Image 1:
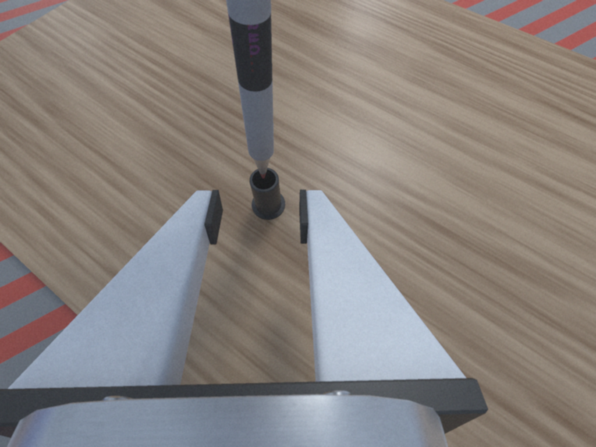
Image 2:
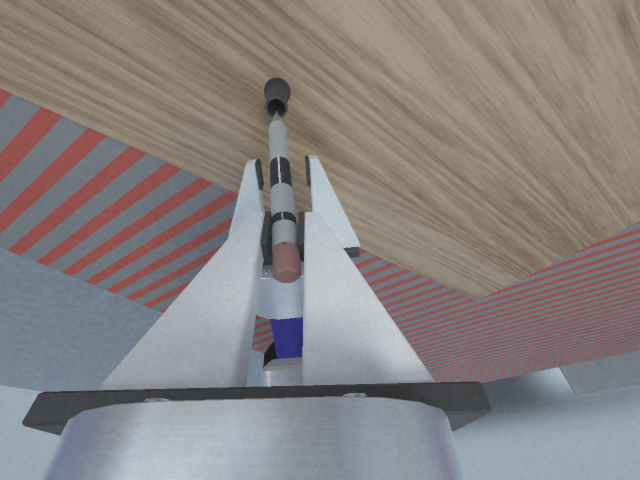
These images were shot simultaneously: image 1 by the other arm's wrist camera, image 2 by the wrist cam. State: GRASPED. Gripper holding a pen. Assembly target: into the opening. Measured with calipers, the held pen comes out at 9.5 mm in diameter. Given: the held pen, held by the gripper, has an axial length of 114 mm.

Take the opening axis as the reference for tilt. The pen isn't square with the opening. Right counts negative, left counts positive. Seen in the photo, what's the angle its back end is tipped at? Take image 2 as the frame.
-4°

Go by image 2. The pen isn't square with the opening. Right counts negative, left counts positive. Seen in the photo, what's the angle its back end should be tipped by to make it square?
4°

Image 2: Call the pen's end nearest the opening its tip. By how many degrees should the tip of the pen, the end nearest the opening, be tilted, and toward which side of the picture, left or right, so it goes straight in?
4° to the right
